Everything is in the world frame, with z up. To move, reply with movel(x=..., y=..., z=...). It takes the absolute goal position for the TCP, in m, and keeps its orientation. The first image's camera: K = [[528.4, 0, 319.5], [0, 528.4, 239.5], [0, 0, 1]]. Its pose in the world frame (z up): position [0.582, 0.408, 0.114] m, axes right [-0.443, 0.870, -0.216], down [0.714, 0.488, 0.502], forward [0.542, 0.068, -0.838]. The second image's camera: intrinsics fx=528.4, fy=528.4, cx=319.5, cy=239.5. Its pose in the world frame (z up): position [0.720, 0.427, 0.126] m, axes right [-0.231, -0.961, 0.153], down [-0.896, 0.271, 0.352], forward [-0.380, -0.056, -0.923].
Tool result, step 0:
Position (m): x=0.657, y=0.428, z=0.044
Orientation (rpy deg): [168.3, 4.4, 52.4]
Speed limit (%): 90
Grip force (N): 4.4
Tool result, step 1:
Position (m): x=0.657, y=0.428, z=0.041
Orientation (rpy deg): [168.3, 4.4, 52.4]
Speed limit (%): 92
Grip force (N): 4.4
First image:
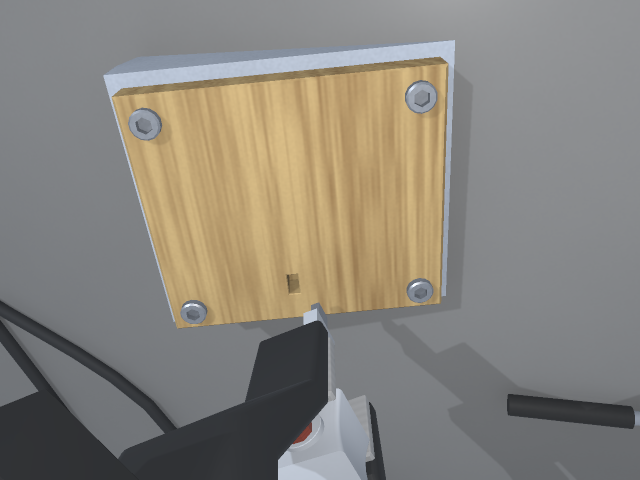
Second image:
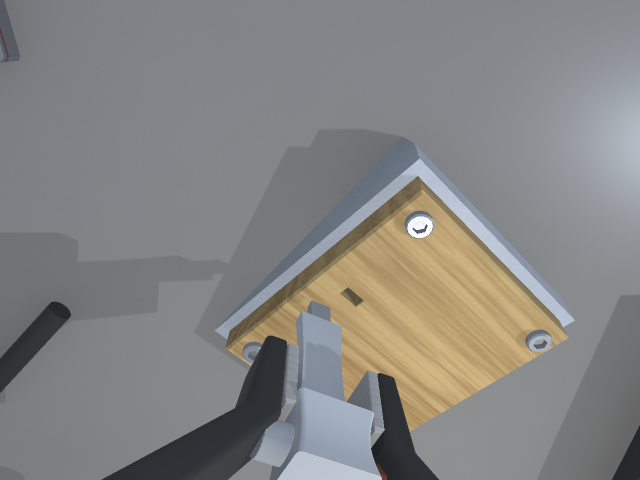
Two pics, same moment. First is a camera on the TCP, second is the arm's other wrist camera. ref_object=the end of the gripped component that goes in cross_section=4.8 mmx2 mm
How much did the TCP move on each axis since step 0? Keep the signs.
x=0.000, y=0.000, z=-0.003
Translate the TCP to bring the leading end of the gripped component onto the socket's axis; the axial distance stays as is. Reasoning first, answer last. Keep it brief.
Now at x=0.657, y=0.428, z=0.041
Move by x=-0.002, y=-0.007, z=0.001
x: 0.657 - 0.002 = 0.655
y: 0.428 - 0.007 = 0.421
z: 0.041 + 0.001 = 0.042
Answer: movel(x=0.655, y=0.421, z=0.042)
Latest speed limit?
92%
